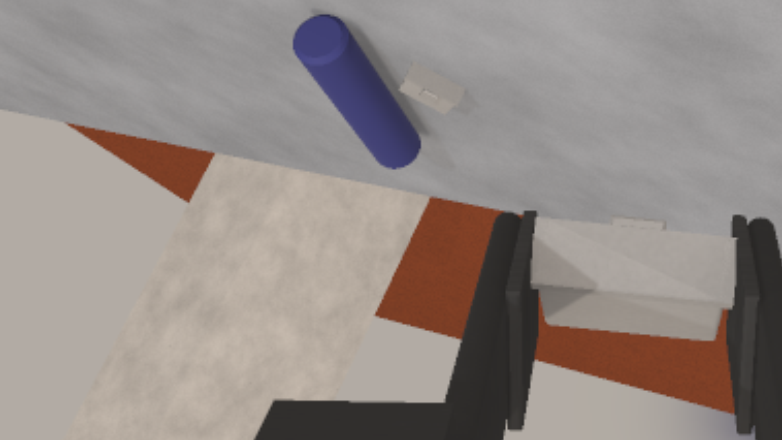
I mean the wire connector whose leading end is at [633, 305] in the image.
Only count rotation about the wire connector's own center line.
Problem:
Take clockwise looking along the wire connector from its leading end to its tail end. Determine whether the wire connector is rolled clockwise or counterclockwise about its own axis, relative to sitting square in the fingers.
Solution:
Counterclockwise
